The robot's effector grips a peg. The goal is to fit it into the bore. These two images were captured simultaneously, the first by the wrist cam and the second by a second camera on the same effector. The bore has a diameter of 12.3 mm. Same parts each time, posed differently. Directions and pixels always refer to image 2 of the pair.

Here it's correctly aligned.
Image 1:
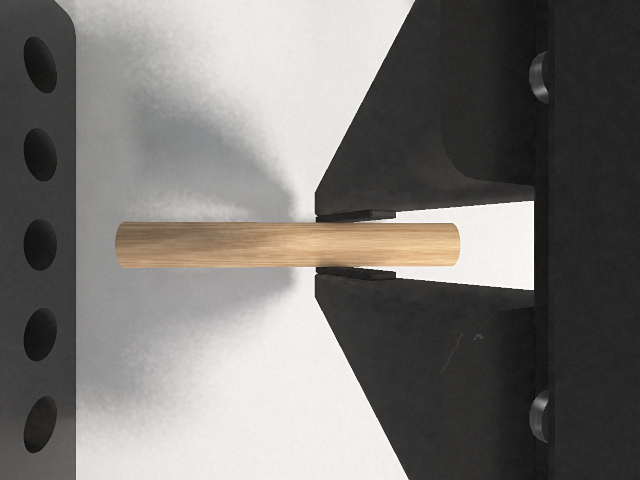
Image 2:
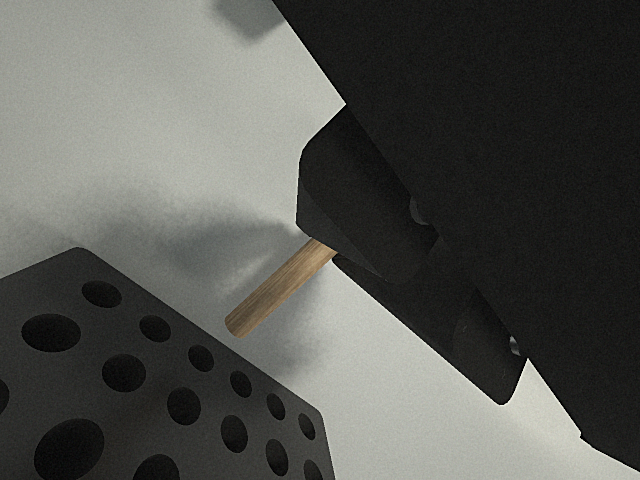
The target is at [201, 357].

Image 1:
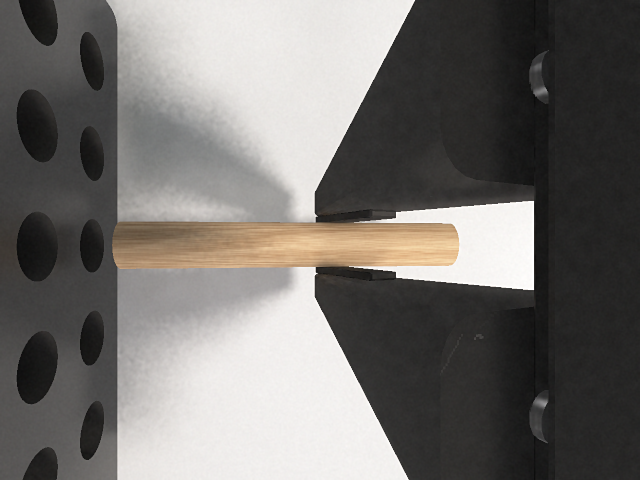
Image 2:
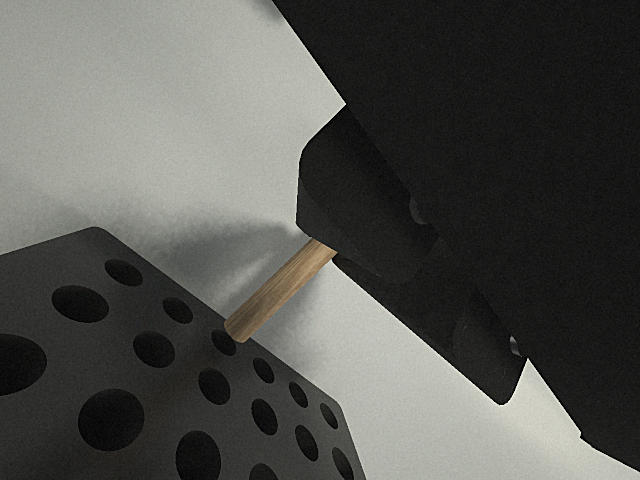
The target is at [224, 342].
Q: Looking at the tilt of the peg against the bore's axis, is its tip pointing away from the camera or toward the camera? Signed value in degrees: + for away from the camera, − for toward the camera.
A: 0
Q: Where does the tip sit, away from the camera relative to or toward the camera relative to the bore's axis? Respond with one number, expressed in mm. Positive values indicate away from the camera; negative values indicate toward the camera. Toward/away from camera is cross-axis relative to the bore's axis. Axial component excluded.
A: 0.0
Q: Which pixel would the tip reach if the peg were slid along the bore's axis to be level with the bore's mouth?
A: [223, 341]

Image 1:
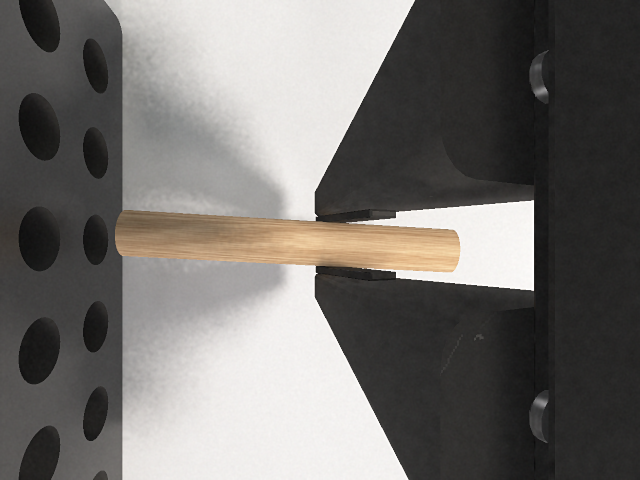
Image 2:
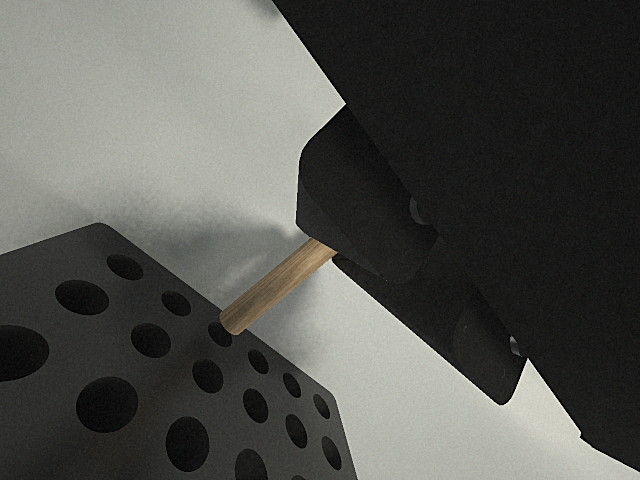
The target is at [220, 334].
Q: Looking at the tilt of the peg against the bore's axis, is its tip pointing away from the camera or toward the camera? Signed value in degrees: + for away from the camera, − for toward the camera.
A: -1
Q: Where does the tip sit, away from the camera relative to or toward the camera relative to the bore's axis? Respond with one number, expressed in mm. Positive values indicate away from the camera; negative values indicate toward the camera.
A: -2.9
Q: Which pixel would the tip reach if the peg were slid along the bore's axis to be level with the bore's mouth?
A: [216, 335]

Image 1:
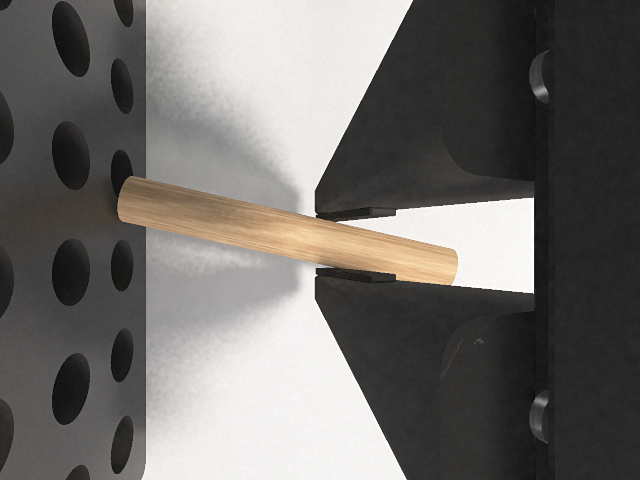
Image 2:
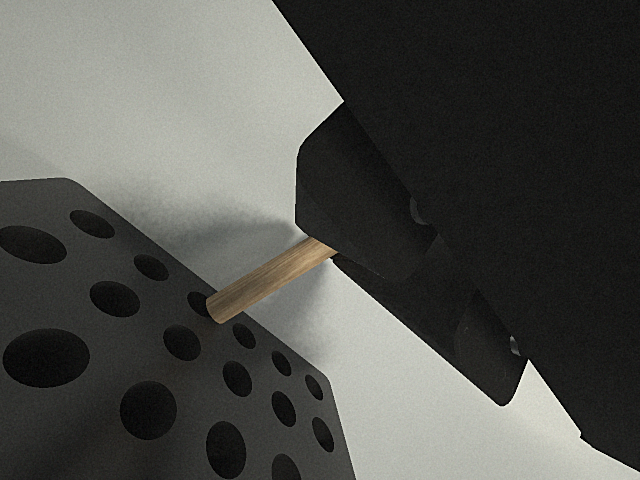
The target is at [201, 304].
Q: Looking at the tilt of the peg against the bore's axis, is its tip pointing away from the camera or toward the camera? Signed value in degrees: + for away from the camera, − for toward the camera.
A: -5
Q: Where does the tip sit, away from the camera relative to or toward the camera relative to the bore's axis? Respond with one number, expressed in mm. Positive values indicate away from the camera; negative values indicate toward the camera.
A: 1.2
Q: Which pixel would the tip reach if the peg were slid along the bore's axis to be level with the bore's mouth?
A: [213, 312]

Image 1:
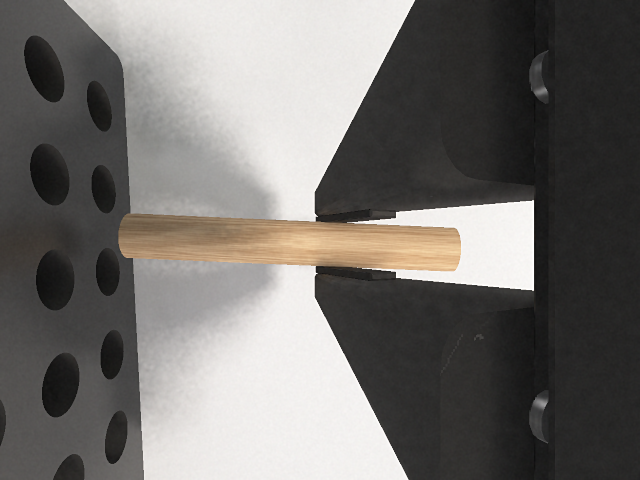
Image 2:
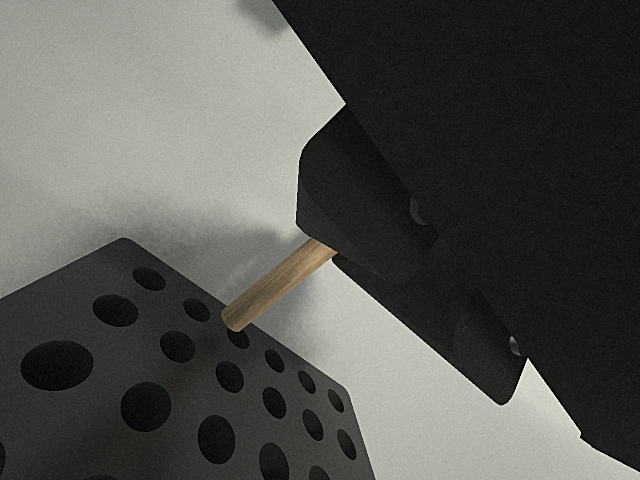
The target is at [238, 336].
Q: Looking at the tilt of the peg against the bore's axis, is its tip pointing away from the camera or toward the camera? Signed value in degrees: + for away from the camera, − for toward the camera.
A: 0
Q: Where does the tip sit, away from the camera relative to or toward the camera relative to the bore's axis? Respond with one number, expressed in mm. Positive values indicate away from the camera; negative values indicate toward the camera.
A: -6.6
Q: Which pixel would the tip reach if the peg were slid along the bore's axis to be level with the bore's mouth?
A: [219, 331]

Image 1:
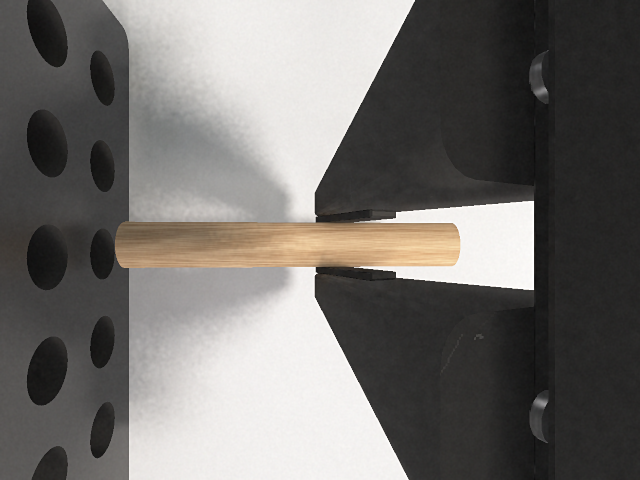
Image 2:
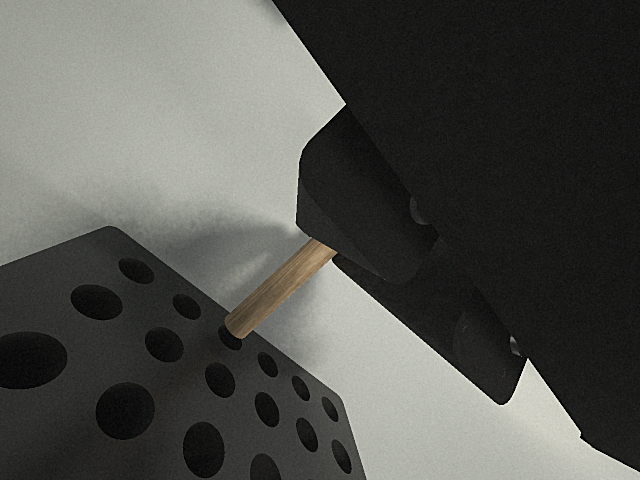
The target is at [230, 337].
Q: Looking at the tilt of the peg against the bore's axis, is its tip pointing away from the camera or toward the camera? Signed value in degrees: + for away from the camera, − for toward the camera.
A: 0
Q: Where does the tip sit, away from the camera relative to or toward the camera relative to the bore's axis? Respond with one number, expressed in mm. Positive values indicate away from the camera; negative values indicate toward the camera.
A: -1.7
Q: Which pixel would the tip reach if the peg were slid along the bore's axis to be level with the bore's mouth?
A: [225, 335]
